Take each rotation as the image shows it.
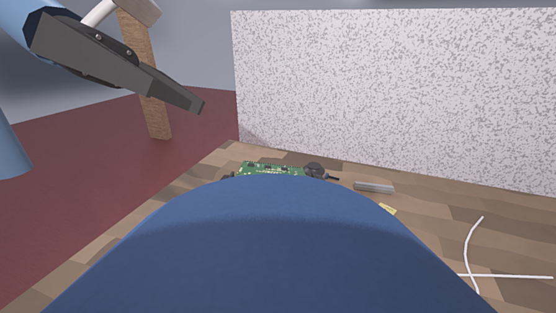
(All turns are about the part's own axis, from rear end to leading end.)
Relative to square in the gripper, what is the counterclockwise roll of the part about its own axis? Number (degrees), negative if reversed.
-6.8
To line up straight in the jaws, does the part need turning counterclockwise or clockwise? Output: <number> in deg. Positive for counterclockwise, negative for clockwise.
+6.8
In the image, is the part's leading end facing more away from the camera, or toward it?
away
